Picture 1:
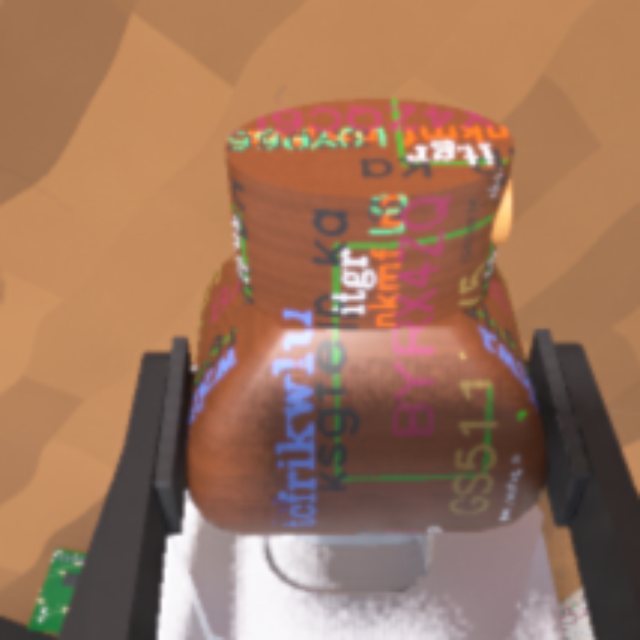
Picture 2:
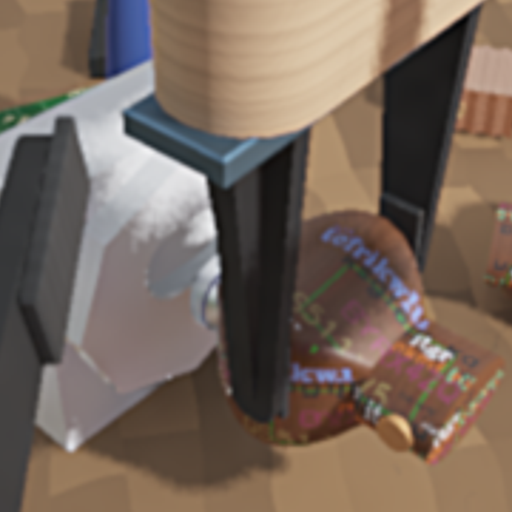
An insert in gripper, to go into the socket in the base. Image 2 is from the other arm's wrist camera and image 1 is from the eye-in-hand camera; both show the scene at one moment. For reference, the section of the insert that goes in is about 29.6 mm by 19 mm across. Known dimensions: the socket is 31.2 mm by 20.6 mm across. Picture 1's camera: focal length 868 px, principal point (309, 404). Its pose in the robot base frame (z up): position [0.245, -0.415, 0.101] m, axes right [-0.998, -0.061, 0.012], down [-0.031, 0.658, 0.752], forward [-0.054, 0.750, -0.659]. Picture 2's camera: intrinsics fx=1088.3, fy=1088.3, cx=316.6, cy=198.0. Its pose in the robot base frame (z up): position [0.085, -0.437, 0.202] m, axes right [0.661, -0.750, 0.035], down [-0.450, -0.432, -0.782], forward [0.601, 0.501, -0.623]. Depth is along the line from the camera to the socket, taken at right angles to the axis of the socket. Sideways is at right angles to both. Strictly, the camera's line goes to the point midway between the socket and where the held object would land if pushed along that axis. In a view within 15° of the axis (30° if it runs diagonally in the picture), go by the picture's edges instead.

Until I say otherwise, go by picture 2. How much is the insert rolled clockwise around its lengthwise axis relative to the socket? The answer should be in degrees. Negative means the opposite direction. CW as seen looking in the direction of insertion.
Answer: 0
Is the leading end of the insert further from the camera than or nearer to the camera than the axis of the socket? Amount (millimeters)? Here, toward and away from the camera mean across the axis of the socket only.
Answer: 0.0 mm
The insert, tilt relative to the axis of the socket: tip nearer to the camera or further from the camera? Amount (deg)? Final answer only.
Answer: 3 deg nearer
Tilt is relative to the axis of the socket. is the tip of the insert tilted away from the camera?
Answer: no
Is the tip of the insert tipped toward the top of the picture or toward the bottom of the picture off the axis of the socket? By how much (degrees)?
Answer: 3 deg down
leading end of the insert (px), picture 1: (355, 501)
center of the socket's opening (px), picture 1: (347, 539)
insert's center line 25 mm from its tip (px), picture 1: (359, 408)
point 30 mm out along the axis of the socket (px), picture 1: (365, 438)
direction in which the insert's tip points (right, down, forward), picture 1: [0.02, 0.66, 0.75]
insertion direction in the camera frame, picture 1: [-0.06, 0.66, 0.75]
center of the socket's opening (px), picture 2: (194, 251)
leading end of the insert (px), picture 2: (227, 274)
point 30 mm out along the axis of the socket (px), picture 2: (279, 306)
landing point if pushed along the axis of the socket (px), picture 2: (194, 252)
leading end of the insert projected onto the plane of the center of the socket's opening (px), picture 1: (349, 539)
